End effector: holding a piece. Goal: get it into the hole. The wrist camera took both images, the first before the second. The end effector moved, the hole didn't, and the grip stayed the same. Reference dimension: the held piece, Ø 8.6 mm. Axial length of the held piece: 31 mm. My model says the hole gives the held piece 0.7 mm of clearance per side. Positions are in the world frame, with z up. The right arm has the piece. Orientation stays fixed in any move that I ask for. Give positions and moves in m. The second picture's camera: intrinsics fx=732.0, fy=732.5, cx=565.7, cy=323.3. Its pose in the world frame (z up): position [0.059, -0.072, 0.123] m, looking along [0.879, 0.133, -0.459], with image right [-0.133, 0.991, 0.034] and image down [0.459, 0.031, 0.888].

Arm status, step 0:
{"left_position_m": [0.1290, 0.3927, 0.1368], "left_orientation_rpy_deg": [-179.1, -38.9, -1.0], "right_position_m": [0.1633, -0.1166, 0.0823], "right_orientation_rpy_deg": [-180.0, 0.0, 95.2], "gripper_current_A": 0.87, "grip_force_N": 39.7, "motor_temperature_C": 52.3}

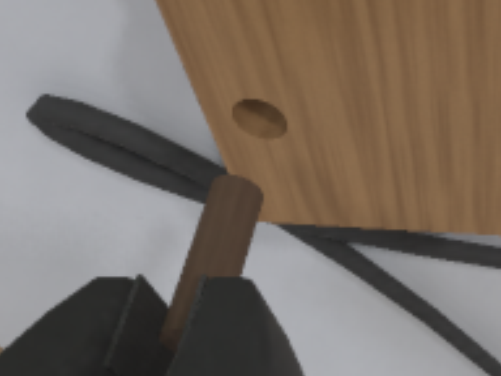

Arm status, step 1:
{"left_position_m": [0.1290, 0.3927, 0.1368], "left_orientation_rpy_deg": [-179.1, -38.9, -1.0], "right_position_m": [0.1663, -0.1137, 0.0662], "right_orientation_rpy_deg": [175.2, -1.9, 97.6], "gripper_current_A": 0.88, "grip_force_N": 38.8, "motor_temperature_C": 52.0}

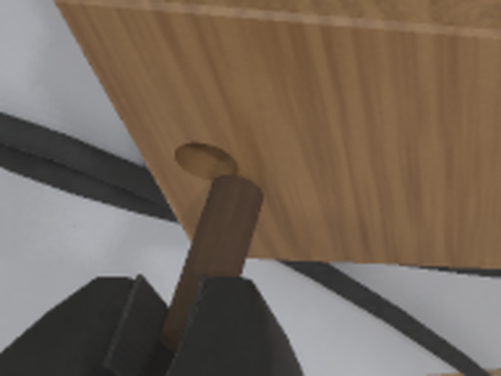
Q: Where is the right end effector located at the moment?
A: [0.1663, -0.1137, 0.0662]
